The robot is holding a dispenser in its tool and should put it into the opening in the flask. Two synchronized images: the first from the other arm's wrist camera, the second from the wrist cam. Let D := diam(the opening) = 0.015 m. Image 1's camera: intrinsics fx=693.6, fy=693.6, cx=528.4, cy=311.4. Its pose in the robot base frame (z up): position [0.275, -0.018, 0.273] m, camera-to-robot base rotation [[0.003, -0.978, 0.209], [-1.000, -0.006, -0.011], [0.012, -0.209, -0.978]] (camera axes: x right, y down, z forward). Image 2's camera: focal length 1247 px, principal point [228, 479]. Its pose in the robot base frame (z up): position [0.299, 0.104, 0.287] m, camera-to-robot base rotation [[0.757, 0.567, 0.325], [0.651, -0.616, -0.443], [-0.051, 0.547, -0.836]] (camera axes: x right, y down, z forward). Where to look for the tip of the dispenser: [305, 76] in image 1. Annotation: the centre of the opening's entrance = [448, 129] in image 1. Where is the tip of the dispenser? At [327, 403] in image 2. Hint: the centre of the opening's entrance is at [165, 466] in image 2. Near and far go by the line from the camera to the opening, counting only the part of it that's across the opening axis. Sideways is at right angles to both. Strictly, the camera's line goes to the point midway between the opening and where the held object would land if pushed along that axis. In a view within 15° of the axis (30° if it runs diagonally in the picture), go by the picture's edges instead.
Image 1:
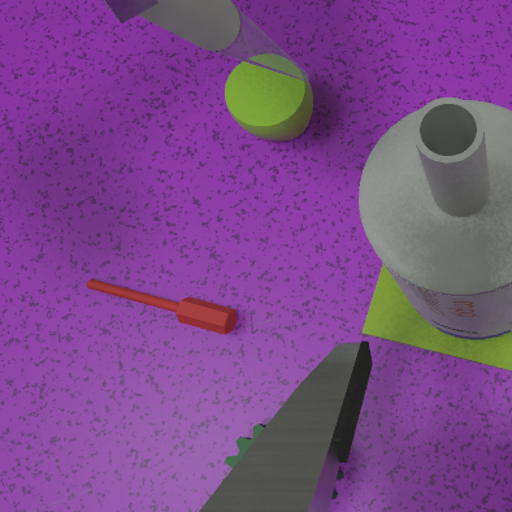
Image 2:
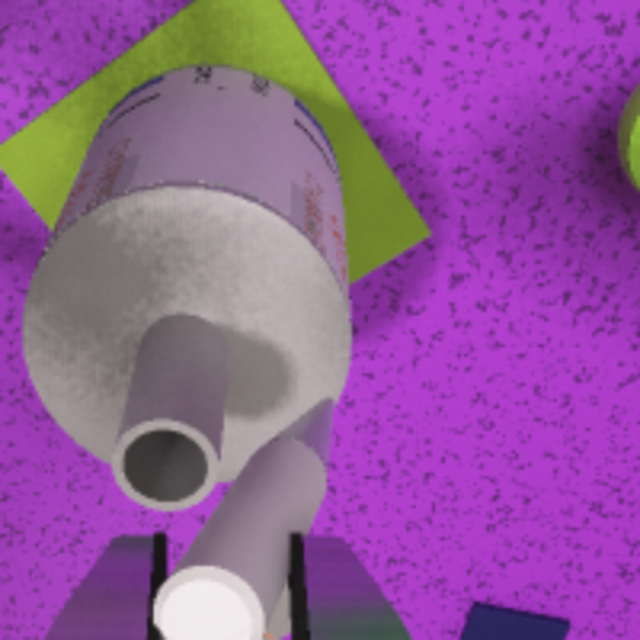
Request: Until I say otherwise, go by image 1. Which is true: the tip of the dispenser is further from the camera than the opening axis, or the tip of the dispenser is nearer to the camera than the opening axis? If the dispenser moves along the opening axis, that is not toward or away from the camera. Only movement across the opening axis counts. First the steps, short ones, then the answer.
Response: Image 1: tip at [305, 76], opening at [448, 129]
Image 2: tip at [327, 403], opening at [165, 466]
Let g be the gap along the axis, d the offset away from image 1's camera, and s the offset to the right in image 1
s ≈ -28.9 mm
In image 1 it looks 19.0 mm out along the axis: 0.46 g + 0.88 d + 0.15 s = 19.0
In image 2 it looks 23.2 mm across the axis (right is positive): 0.99 d - 0.15 s = 23.2
Solving: g = 14.3 mm, d = 19.1 mm
Answer: further

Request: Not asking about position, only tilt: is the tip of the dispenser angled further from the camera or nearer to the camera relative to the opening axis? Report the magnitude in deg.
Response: 14° further

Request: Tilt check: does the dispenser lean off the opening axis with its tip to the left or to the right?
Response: right

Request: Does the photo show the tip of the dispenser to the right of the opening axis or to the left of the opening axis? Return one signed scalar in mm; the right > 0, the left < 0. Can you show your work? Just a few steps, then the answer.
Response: Tip at [305, 76], opening at [448, 129]
Gap along the axis ≈ 13.9 mm
Pushed straight in, it lands at [321, 105]
Its miss has a component of 109.3 px to the left
Scale that way ≈ 3.79 px/mm
Offset = 109.3 / 3.79 = 28.8 mm
Answer: -28.8
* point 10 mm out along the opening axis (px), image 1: [444, 111]
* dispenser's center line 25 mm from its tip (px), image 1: [256, 47]
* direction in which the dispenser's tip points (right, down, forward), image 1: [0.10, -0.09, 0.99]
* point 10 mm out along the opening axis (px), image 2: [159, 498]
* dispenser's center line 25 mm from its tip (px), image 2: [304, 445]
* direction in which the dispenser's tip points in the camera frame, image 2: [0.20, -0.29, 0.94]
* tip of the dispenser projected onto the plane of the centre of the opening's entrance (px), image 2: [326, 361]

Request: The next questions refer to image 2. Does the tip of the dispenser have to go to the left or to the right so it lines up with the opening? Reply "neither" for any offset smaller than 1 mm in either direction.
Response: left

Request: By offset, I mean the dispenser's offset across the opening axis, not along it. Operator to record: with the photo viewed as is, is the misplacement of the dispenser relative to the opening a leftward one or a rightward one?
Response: Rightward
